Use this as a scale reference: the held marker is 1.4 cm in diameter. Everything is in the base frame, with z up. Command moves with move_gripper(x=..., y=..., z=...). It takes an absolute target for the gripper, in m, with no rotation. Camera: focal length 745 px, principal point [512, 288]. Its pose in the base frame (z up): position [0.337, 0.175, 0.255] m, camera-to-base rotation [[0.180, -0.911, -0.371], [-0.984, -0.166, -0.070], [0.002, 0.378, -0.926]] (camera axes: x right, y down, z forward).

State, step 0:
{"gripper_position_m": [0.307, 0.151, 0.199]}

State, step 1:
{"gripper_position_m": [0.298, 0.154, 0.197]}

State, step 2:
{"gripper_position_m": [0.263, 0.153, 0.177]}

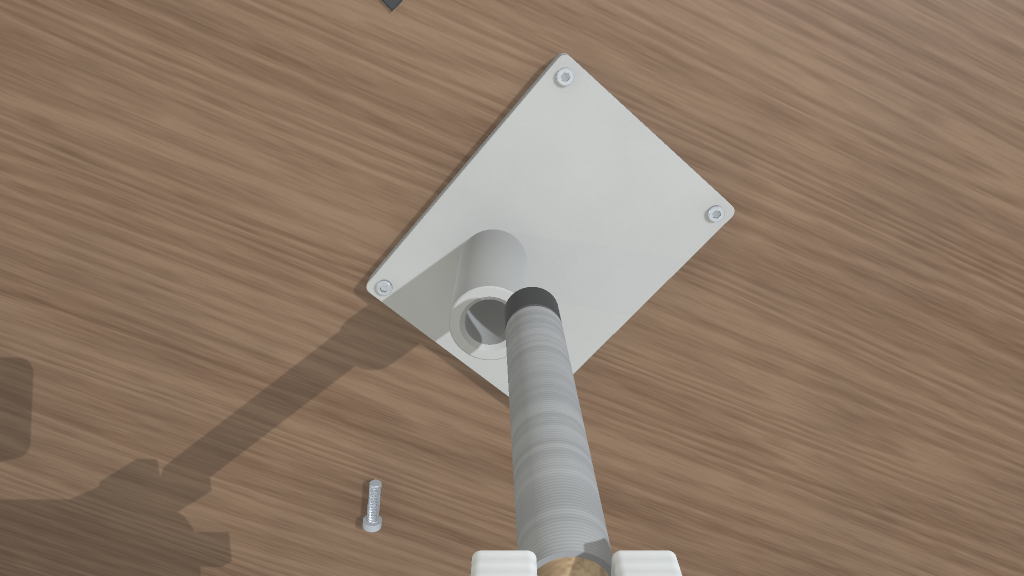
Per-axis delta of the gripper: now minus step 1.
[-0.035, -0.001, -0.020]

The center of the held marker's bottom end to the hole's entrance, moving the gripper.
move_gripper(x=0.249, y=0.162, z=0.159)

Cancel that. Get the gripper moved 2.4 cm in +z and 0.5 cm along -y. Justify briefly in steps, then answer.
Now at [0.263, 0.153, 0.177]
Move by [0.000, -0.005, 0.024]
x: 0.263 + 0.000 = 0.263
y: 0.153 - 0.005 = 0.148
z: 0.177 + 0.024 = 0.201
Answer: move_gripper(x=0.263, y=0.148, z=0.201)
